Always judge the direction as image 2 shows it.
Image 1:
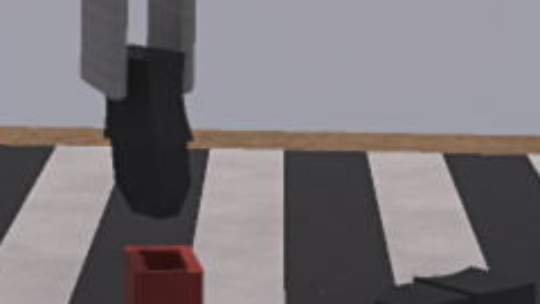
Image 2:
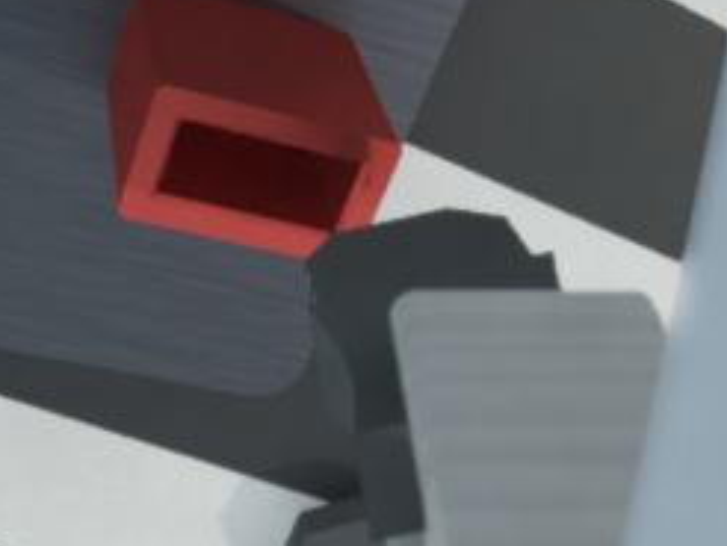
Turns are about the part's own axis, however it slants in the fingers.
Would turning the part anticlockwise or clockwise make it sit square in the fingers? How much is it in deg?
Clockwise, 10°
